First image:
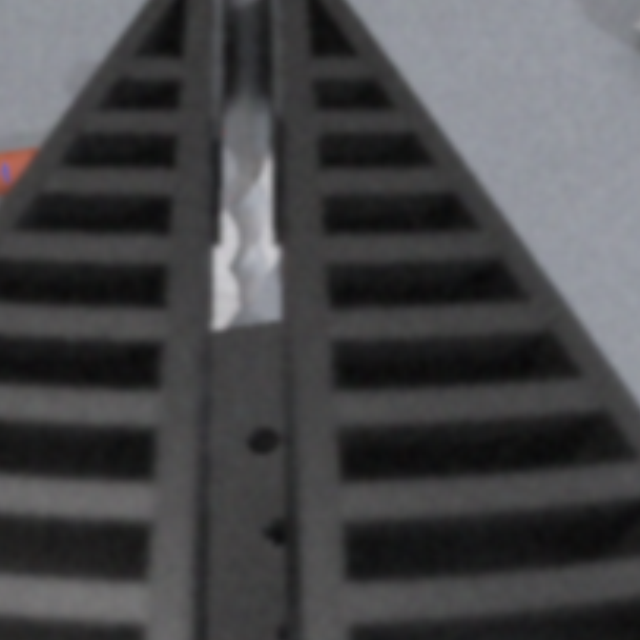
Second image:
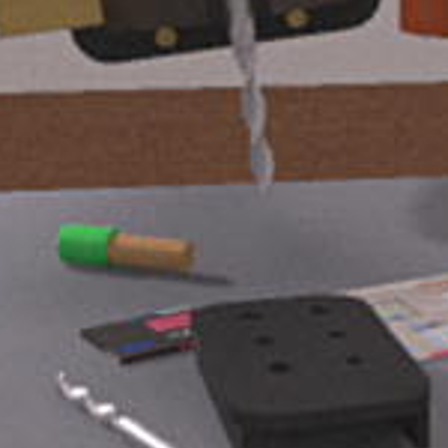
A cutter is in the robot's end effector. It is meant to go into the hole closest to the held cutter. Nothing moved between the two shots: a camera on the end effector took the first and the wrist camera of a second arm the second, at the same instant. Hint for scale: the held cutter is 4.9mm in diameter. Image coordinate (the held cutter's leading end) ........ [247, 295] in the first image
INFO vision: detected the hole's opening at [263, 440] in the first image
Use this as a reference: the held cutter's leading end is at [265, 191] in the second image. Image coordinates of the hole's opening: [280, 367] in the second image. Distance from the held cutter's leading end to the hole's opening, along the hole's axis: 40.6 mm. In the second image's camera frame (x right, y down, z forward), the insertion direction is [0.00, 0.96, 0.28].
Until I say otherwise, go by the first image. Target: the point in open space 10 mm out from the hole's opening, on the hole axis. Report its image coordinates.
[255, 409]
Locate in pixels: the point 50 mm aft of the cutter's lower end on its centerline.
[247, 10]
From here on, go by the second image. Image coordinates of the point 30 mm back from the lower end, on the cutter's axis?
[245, 52]
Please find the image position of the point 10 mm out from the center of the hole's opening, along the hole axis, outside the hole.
[279, 325]
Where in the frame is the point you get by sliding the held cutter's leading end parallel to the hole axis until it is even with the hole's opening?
[268, 367]
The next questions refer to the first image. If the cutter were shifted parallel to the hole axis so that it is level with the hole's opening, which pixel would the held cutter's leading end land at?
[278, 442]
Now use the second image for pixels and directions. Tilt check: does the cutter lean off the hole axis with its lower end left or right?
Right
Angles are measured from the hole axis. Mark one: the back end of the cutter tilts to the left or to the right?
left
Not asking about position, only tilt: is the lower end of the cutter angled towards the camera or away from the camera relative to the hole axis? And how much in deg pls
Towards, 3.4°
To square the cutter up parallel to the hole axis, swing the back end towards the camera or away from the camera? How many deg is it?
Towards, 3.4°
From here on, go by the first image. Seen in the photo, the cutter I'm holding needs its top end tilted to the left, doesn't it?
Yes
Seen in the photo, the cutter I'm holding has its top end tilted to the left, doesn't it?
No
